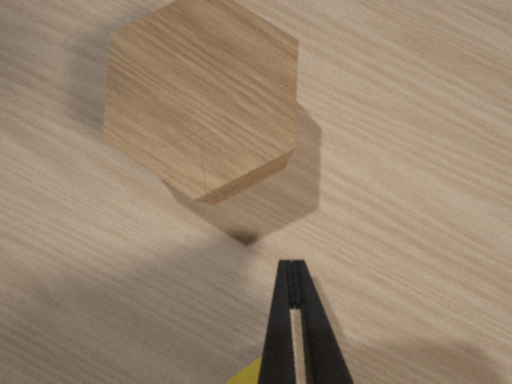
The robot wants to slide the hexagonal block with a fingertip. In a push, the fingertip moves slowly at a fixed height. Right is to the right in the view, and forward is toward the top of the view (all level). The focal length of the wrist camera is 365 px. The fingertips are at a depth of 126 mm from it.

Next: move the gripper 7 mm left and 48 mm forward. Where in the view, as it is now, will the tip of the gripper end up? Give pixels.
[270, 125]

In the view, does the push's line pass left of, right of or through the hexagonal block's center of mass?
Right of it

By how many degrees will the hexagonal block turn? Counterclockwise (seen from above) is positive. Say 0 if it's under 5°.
18

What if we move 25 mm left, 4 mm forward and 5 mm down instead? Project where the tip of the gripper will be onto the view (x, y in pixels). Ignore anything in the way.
[219, 249]

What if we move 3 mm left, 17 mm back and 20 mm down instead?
[279, 300]

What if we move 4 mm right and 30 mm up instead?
[316, 277]

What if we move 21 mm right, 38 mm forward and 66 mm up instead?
[444, 88]

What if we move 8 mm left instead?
[268, 263]

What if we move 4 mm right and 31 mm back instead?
[303, 357]
